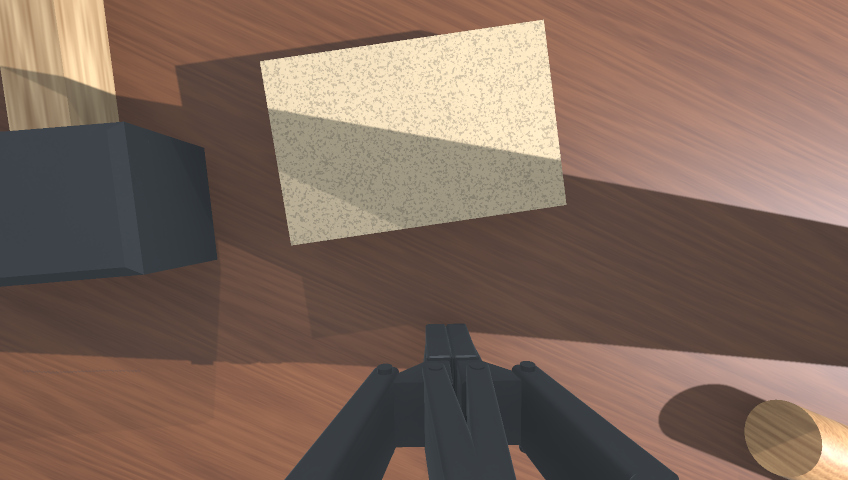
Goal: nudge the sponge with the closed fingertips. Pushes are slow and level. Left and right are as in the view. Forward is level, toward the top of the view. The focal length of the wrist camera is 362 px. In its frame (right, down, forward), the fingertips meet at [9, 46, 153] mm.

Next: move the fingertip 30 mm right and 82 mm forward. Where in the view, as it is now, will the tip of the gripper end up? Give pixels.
[520, 154]

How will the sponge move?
It slides, and turns counterclockwise by about 30° (seen from above).
